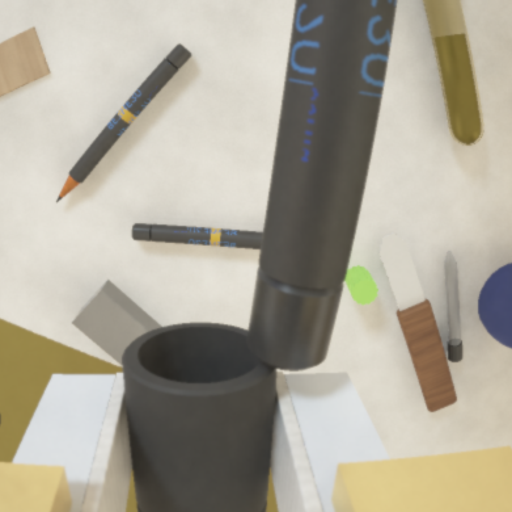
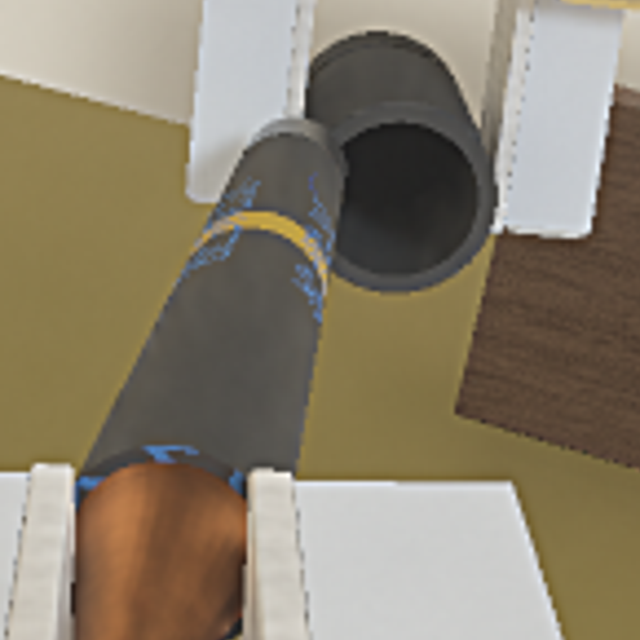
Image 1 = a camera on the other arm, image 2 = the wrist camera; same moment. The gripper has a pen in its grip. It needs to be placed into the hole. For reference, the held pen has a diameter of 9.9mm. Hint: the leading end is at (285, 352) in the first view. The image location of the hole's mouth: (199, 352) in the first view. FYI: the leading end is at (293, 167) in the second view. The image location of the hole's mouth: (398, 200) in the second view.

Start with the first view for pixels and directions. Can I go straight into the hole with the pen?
No. Tilt the pen's tail end 6° left and 6° to the far side, pivoting on its leading end. Shift the pen 11 mm left. Then push it straight in.
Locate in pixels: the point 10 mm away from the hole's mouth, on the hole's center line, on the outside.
(199, 276)
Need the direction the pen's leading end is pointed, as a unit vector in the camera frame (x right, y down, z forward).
[-0.11, 0.88, 0.46]
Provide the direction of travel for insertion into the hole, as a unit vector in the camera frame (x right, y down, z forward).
[-0.01, 0.93, 0.37]
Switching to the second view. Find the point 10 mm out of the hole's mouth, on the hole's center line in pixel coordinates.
(407, 235)
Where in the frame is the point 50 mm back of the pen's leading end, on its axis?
(249, 302)
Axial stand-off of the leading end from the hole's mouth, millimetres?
1 mm
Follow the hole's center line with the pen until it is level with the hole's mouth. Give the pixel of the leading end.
(293, 163)
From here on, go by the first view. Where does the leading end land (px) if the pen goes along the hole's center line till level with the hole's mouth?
(285, 360)
